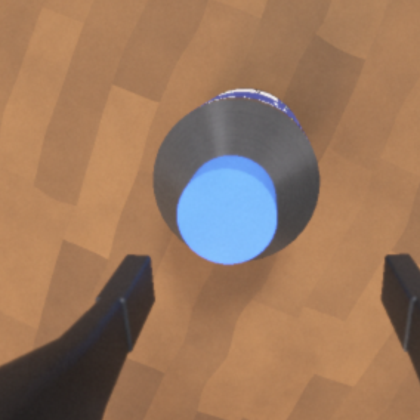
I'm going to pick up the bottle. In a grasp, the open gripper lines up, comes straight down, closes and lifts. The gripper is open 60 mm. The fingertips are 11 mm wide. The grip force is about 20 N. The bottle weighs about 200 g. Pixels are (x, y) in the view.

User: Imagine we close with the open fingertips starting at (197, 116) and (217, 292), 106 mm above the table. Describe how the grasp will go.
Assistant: It's held firmly, and lifts cleanly.
